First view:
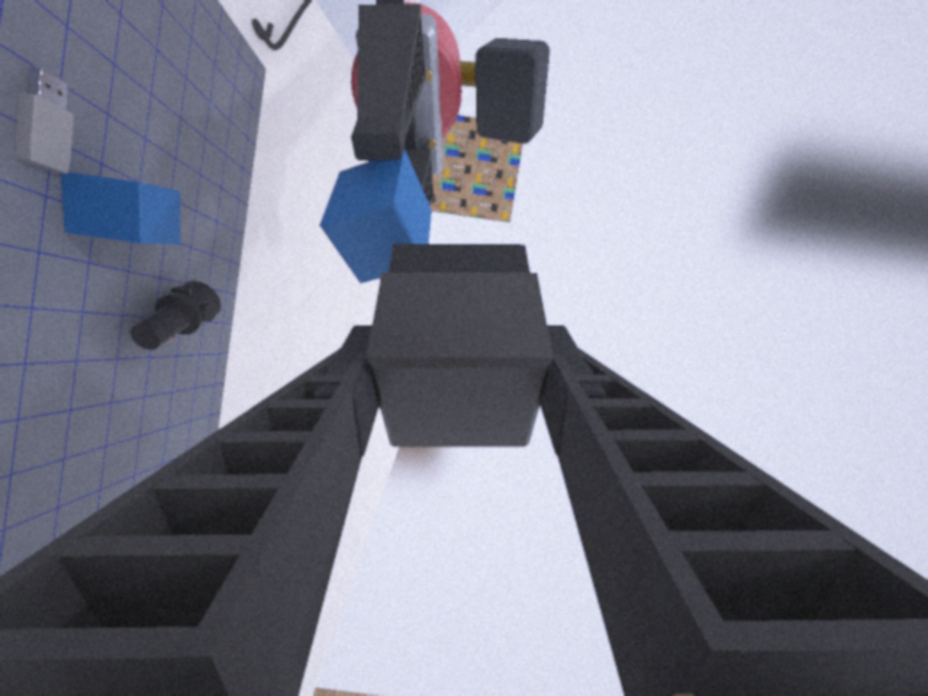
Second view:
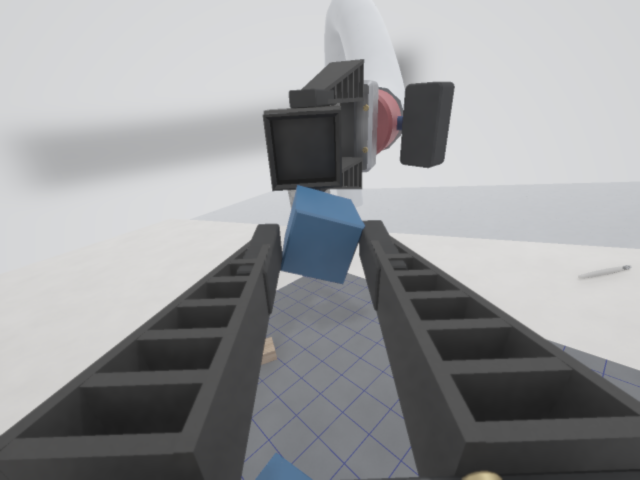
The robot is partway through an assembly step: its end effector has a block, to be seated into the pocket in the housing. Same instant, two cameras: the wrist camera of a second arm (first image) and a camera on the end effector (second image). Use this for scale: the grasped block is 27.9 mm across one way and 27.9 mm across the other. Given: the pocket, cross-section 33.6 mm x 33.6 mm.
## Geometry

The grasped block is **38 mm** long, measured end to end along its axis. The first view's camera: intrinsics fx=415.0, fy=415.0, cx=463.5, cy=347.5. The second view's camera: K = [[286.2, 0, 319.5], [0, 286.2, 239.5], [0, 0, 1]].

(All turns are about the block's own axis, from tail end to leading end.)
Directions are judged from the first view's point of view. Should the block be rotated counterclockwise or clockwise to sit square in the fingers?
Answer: Clockwise
